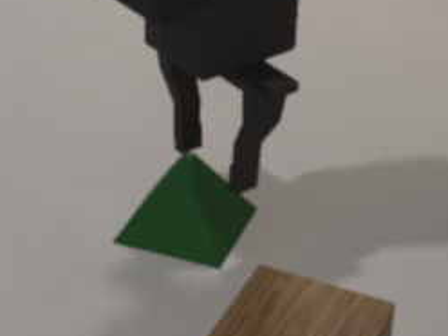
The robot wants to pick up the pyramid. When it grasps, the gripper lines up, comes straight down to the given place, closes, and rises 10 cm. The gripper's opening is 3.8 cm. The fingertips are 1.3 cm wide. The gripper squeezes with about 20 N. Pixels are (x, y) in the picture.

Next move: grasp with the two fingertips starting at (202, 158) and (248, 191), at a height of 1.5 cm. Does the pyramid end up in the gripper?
No
